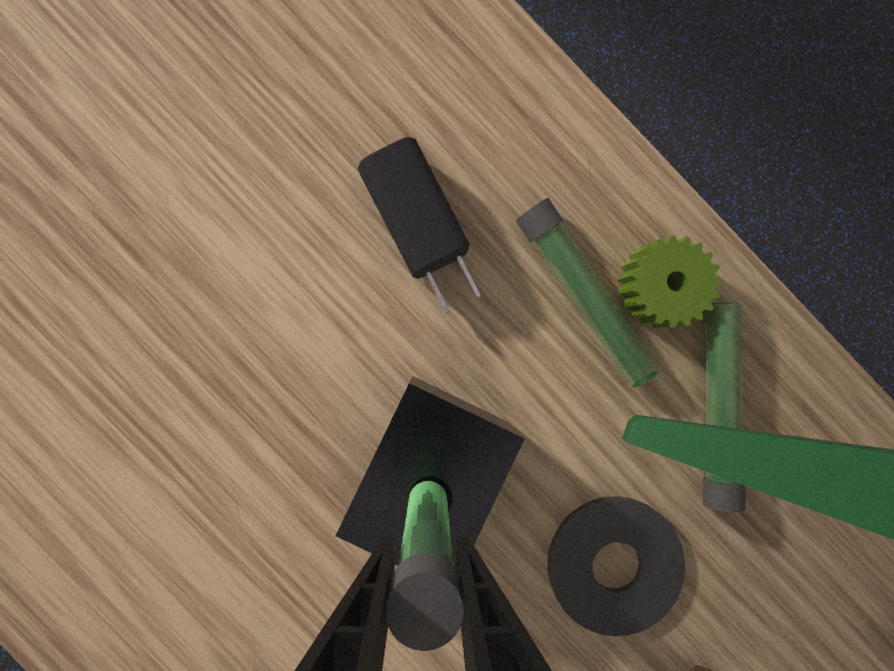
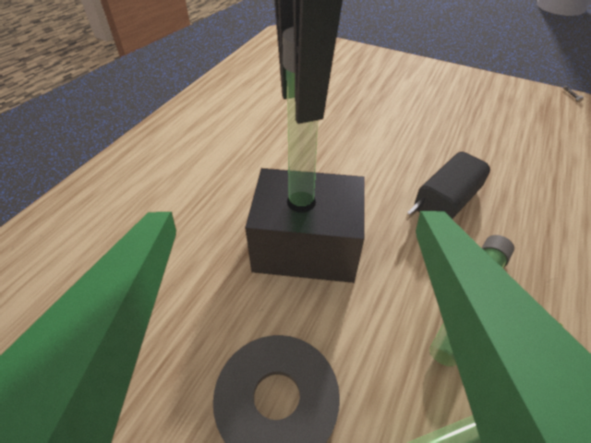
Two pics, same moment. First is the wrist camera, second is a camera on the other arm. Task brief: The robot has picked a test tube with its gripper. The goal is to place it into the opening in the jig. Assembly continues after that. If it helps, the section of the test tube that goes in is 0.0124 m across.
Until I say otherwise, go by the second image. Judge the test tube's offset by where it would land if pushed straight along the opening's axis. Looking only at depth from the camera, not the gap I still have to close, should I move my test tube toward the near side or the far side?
Toward the near side.
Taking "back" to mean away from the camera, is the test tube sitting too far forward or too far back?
too far back
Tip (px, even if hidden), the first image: (428, 499)
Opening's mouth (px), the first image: (430, 498)
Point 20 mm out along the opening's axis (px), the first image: (430, 517)
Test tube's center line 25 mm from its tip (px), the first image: (427, 524)
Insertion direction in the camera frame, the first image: [-0.03, 0.01, 1.00]
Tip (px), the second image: (301, 197)
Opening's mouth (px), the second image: (301, 201)
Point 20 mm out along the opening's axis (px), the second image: (302, 171)
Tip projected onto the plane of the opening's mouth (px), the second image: (301, 200)
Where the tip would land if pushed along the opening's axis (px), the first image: (428, 497)
